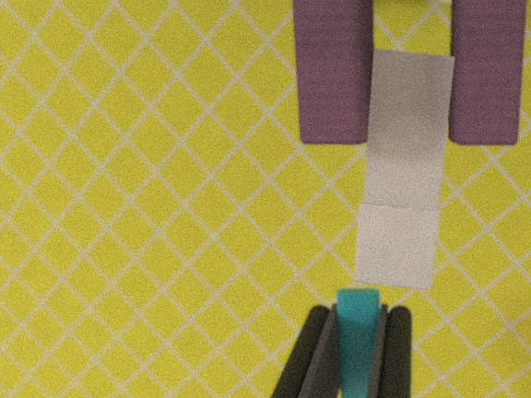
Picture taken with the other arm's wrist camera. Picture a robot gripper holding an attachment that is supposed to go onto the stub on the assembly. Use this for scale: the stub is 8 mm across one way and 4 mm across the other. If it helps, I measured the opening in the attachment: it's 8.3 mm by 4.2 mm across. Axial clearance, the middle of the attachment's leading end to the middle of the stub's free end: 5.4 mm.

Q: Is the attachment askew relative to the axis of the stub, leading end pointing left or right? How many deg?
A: 5 degrees left
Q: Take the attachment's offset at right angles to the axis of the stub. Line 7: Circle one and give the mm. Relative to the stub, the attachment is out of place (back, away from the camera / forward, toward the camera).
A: Forward, toward the camera, 12.9 mm
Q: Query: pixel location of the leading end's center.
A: (394, 280)
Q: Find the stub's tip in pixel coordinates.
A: (358, 291)
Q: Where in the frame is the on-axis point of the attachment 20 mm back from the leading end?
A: (406, 151)
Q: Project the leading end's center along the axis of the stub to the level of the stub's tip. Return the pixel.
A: (394, 312)
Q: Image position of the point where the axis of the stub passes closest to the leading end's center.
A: (357, 262)
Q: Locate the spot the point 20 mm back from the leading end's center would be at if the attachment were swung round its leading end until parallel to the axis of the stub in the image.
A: (393, 151)
